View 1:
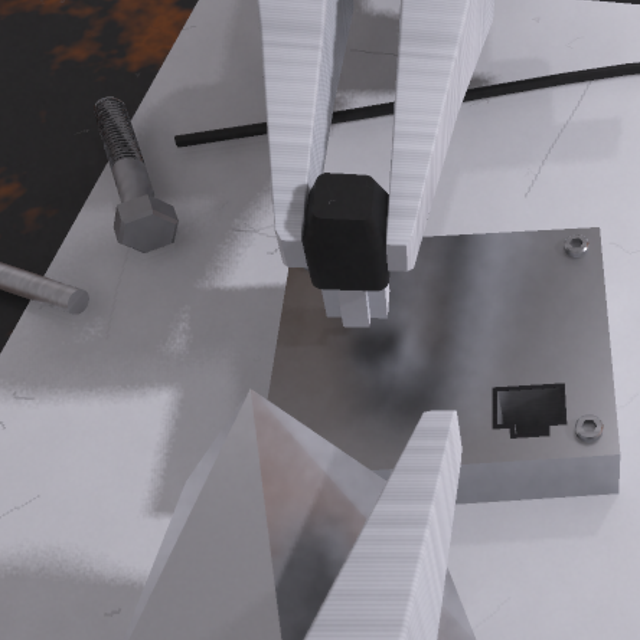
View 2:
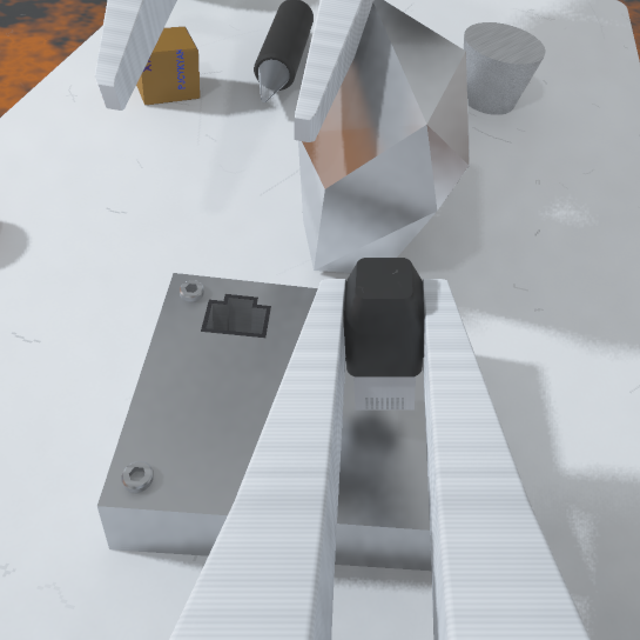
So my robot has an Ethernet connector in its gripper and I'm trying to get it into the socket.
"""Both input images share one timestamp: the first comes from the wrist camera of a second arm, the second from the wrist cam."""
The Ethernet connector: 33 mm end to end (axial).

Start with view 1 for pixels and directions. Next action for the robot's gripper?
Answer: Swing the Ethernet connector's upper end 8 deg left and 5 deg away from the camera, pivoting on its leading end. Move the Ethernet connector 26.2 mm right and 29.2 mm towards the camera. Then guide it straight in.
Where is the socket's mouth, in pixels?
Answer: [529, 405]
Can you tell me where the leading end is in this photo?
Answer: [358, 304]
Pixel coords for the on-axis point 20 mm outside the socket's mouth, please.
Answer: [521, 351]
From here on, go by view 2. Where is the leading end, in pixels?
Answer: [385, 396]
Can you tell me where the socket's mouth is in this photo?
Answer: [236, 318]
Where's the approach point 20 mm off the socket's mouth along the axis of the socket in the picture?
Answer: [237, 256]
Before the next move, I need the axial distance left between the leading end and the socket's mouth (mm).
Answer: 7.2 mm
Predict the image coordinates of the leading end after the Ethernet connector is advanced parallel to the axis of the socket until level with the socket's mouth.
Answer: [379, 416]
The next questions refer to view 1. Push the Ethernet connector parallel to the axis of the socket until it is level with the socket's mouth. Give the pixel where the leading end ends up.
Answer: [366, 324]
